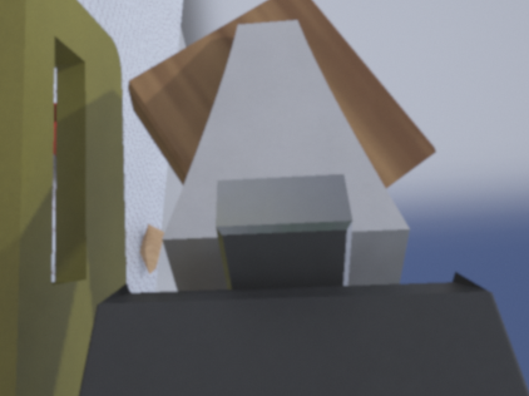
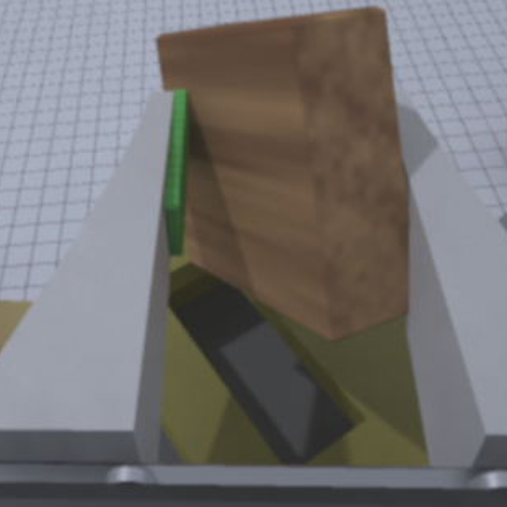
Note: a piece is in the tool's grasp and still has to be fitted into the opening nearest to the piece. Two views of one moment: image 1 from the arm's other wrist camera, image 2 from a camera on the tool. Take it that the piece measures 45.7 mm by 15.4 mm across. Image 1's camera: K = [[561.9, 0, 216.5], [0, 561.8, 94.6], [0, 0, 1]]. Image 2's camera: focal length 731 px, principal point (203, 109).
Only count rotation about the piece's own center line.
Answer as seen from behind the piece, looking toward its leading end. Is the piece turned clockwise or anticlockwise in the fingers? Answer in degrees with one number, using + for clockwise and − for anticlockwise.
-29

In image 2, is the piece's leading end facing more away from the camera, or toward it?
away

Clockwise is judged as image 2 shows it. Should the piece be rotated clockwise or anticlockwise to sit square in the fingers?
clockwise

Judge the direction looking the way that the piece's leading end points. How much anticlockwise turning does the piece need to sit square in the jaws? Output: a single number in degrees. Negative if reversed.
-29
